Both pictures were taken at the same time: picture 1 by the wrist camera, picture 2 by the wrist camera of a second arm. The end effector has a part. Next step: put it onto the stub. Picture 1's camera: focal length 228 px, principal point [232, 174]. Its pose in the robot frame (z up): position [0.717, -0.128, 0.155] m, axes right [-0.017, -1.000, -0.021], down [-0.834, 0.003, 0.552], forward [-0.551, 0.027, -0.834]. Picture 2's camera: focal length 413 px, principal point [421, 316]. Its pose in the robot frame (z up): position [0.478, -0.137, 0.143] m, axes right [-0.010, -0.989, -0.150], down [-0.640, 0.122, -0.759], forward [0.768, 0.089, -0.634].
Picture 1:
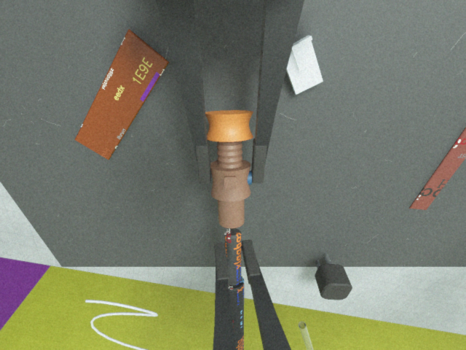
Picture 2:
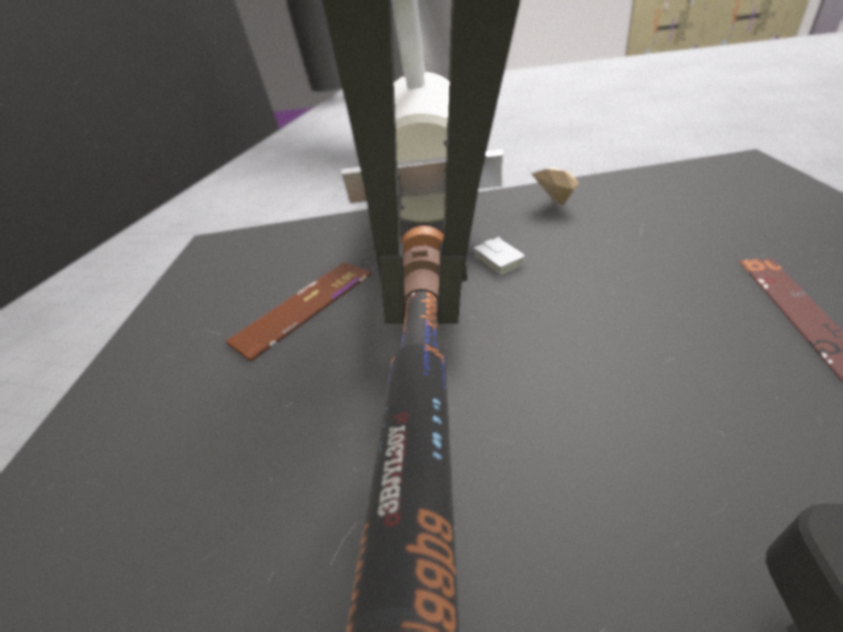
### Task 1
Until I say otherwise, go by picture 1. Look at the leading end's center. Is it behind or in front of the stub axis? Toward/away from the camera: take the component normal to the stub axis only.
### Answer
Behind

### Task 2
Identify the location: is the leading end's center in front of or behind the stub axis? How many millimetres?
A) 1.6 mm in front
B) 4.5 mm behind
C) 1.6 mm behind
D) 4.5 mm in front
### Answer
B

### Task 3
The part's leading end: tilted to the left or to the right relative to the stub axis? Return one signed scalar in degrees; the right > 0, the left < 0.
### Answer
1

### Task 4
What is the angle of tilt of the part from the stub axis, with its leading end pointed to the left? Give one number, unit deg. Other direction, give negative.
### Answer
-1

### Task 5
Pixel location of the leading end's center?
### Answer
[231, 221]

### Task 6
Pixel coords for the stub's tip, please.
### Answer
[232, 231]

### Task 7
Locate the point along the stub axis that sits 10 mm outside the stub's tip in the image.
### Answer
[232, 218]

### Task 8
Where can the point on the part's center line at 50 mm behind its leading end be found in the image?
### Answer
[229, 150]

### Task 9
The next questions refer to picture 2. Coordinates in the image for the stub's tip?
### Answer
[422, 304]

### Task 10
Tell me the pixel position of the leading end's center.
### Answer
[421, 309]

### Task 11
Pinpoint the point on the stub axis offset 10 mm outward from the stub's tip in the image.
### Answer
[422, 293]

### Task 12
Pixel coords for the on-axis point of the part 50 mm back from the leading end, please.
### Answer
[423, 266]

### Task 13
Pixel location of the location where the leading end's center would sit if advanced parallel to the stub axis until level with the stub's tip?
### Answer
[421, 314]

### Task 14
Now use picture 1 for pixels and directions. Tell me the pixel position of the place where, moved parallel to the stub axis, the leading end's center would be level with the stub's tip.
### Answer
[231, 227]
